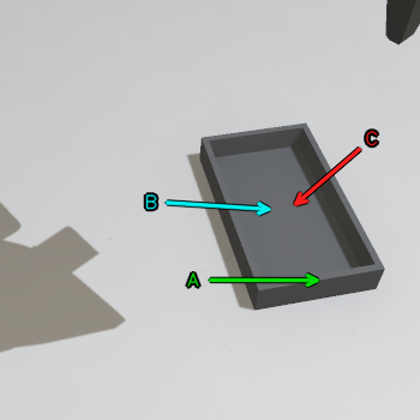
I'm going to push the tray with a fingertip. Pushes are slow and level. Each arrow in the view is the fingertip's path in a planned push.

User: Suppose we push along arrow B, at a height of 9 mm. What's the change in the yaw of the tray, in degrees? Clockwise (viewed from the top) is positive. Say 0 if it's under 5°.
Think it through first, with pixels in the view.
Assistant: The push goes from (167, 202) to (268, 209).
In the view, it goes mostly right.
The center of mass is at (281, 211).
The push's line passes through the center of mass.
Pushing right, through the center of mass, slides it with almost no turn.
Answer: 0
